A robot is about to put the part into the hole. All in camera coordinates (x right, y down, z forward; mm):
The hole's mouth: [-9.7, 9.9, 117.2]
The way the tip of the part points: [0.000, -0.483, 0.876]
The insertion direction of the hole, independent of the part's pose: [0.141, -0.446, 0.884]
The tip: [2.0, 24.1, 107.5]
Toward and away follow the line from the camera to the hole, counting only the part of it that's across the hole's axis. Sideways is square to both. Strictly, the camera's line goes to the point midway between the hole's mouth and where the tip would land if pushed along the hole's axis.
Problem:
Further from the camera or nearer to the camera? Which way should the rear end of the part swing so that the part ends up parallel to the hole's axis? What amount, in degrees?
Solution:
0°
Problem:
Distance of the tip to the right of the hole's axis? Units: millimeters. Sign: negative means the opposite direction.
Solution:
15.3
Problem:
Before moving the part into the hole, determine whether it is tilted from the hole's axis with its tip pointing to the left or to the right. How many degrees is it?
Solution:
8° left
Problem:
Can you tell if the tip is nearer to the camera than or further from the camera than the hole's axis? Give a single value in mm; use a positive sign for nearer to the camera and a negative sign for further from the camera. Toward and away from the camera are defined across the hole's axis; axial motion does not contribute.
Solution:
-4.6
